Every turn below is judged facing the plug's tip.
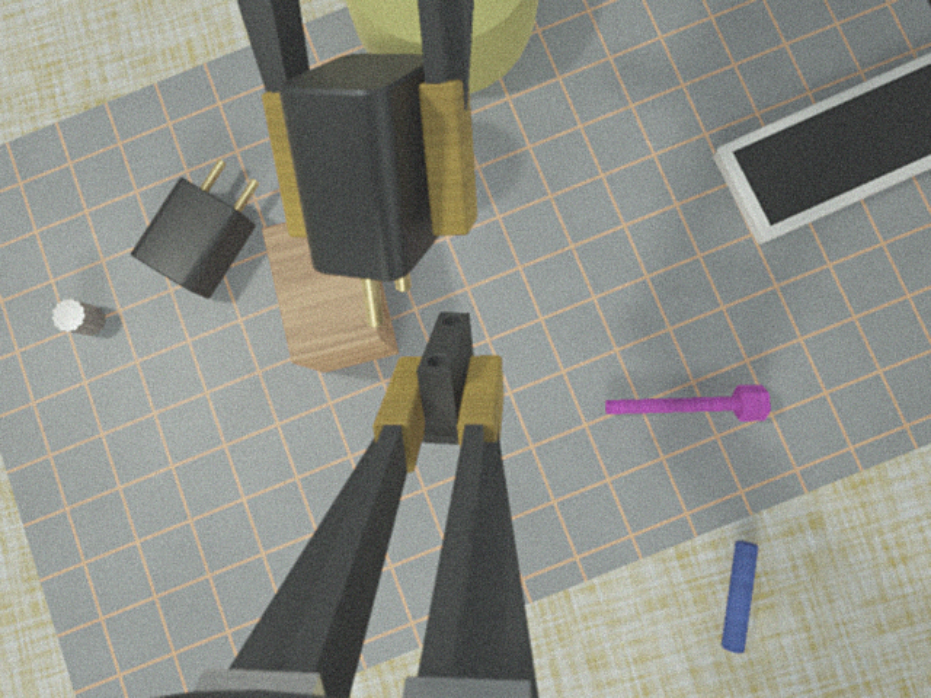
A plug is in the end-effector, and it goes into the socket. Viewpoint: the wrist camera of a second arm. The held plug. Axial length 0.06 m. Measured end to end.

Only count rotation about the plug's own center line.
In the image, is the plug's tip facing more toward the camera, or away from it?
Away
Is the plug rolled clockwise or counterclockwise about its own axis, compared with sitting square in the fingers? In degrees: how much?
Counterclockwise, 8°
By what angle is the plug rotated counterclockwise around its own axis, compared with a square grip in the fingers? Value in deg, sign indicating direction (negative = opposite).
8
